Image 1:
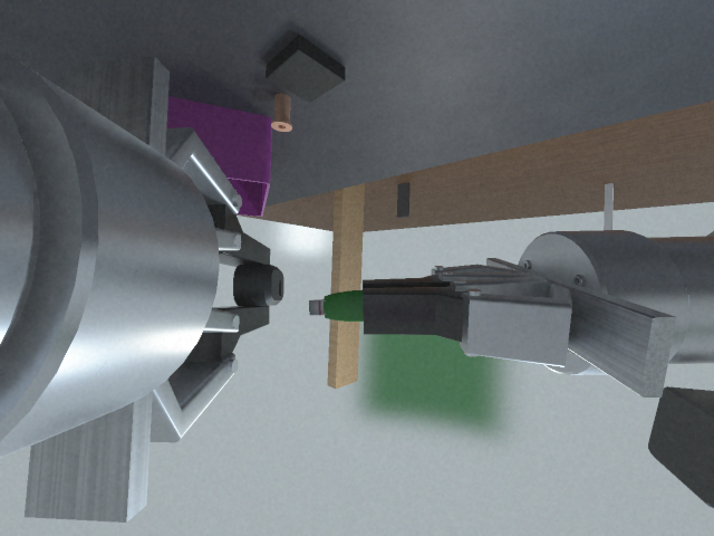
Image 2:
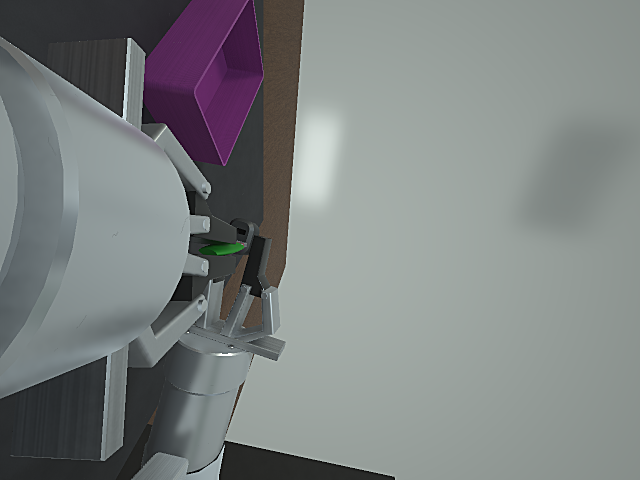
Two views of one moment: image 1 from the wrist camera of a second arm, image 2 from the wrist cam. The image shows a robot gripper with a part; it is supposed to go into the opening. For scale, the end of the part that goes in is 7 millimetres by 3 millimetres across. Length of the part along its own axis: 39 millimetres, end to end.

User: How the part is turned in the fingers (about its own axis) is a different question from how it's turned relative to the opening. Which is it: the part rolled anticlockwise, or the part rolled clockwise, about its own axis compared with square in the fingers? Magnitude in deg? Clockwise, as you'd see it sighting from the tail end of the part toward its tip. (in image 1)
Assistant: 15° clockwise

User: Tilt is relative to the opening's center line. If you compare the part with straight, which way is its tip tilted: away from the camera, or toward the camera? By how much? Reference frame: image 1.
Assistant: Away from the camera, 11 degrees

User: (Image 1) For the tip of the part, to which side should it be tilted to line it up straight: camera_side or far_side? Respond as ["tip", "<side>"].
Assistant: ["tip", "camera_side"]

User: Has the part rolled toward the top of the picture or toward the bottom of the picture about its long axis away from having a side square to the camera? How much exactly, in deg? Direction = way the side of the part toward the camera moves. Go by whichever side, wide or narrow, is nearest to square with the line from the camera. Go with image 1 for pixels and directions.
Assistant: Unclear from this view: somewhere between 22° up and 12° down. A closer look or another angle would help.

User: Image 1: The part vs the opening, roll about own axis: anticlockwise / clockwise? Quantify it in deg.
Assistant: 2° anticlockwise

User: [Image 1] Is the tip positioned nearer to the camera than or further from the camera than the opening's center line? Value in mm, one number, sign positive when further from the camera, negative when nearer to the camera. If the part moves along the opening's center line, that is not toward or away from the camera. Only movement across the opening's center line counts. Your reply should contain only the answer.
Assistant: -7.7

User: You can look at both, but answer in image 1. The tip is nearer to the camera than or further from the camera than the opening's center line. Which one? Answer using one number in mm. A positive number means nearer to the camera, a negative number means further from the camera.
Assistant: 7.7
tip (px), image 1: (310, 307)
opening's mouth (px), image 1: (280, 287)
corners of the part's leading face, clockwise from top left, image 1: (308, 300), (311, 299), (311, 315), (309, 315)
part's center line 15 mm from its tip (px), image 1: (341, 306)
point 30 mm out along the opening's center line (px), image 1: (341, 286)
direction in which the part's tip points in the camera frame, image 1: [-0.98, 0.06, 0.20]
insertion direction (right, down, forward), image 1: [-1.00, 0.02, 0.01]
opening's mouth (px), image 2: (240, 231)
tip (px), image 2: (241, 243)
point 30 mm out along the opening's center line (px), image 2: (221, 225)
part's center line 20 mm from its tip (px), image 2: (226, 247)
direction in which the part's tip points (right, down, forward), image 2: [0.14, -0.09, 0.99]
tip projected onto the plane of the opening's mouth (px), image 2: (250, 245)
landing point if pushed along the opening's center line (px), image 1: (275, 308)

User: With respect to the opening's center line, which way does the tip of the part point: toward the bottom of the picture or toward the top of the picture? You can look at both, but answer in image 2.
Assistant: up

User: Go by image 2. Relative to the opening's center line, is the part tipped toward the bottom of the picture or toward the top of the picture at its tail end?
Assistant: down

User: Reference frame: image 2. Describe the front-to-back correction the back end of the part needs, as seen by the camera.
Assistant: Leaning toward the camera

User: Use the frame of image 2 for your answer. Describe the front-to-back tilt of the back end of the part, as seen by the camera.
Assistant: Leaning away from the camera
